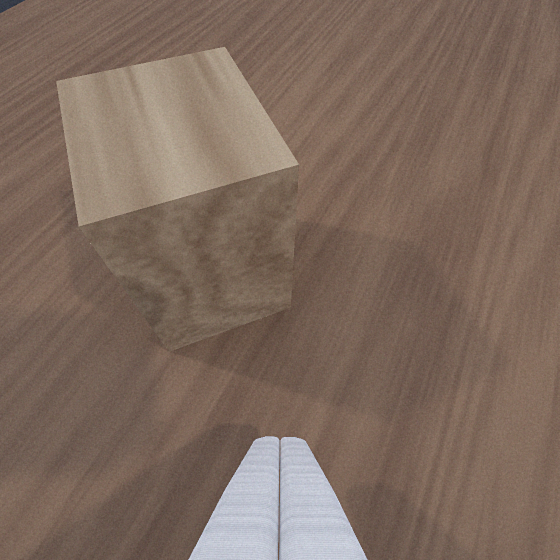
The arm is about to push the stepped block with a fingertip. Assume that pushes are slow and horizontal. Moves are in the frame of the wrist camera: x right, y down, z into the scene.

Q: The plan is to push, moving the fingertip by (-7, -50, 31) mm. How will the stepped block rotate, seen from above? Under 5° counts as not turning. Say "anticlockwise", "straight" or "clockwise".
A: anticlockwise
